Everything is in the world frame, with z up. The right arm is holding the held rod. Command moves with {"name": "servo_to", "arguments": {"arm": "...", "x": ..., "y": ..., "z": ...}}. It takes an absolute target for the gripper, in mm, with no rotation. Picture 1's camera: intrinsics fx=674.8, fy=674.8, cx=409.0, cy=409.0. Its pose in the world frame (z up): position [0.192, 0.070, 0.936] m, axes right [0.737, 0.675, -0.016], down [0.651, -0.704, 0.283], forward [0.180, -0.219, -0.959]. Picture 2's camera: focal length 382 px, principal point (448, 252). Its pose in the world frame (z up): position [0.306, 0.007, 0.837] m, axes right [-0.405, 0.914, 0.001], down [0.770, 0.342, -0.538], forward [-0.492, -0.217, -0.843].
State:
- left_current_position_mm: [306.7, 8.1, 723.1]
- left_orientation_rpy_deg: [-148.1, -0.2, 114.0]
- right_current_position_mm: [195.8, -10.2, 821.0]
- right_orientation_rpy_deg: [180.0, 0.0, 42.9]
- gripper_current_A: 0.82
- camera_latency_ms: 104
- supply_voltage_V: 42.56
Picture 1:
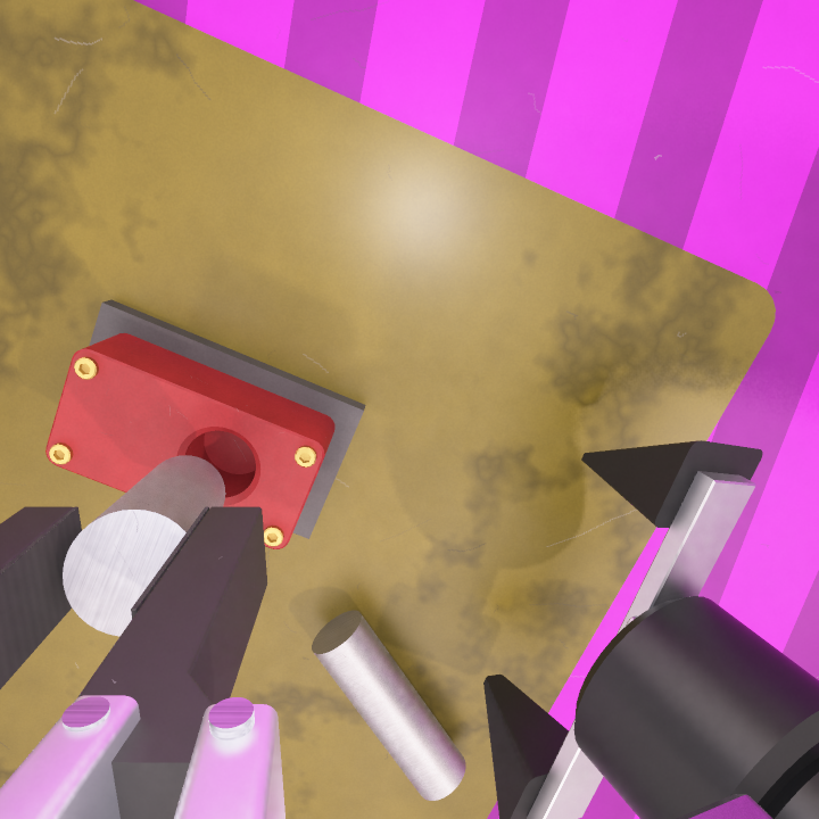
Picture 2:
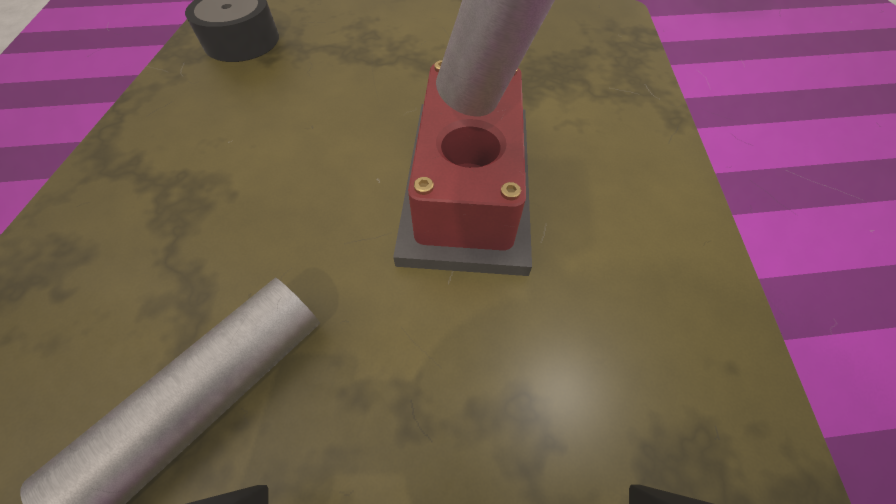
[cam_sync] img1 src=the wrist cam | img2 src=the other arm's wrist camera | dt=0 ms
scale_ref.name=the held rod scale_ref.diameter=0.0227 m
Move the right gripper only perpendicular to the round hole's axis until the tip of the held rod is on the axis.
{"name": "servo_to", "arguments": {"arm": "right", "x": 198.3, "y": -6.9, "z": 821.0}}
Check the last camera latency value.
104 ms
